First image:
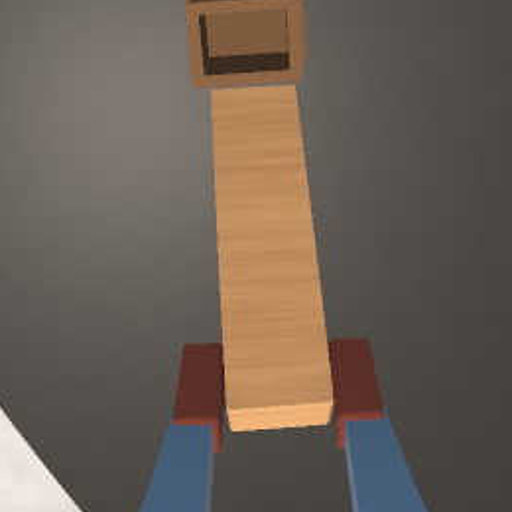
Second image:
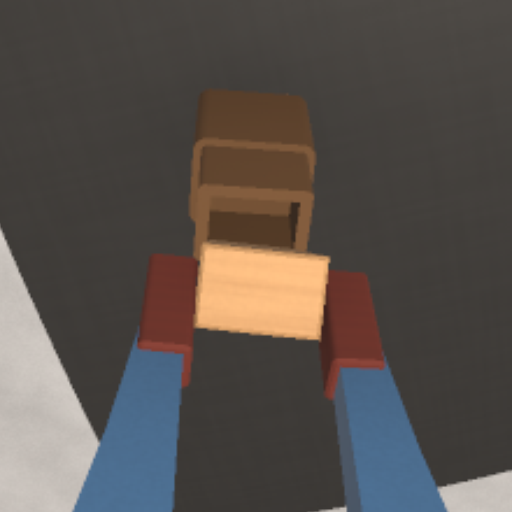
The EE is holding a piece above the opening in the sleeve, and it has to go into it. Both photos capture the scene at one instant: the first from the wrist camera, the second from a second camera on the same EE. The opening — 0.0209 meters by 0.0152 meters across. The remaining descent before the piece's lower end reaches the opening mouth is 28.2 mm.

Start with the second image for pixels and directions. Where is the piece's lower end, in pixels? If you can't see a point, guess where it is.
(248, 271)

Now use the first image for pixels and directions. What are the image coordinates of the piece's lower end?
(253, 103)

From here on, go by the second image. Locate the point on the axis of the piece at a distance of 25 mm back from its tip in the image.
(252, 277)

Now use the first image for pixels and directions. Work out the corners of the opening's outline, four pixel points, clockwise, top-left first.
(198, 15), (286, 8), (290, 70), (204, 75)

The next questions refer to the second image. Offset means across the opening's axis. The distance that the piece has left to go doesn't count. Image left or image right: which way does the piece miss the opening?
Image left

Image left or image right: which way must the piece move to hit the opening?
Image right

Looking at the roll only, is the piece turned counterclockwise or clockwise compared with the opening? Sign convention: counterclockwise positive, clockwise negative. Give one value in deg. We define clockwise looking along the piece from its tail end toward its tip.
-2

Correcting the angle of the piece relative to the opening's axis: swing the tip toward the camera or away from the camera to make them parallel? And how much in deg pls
Toward, 32°

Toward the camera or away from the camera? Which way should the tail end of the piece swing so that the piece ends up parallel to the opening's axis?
Away

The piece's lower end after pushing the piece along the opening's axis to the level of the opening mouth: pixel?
(247, 202)

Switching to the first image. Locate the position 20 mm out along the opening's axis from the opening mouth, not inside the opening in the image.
(242, 63)

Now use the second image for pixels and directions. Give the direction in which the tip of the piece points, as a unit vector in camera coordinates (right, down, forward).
[-0.03, 0.12, 0.99]

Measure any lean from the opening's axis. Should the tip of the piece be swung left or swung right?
It should be swung right.

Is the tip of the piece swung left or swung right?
It's swung left.

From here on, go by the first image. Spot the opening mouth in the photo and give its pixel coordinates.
(244, 42)

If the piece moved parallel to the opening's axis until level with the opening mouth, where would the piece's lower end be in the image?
(254, 68)

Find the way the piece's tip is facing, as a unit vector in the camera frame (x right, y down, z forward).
[-0.08, -0.85, 0.52]

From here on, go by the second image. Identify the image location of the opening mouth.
(252, 227)

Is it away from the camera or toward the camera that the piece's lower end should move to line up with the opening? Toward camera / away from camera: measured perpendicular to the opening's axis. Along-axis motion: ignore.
Away

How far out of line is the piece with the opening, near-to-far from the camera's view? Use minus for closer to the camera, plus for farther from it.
-6.8 mm

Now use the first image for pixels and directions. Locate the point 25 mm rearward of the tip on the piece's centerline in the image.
(262, 204)

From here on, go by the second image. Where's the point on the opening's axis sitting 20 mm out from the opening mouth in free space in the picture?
(254, 275)

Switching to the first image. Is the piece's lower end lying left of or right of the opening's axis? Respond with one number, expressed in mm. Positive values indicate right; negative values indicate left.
2.3

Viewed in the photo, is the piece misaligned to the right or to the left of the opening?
Right
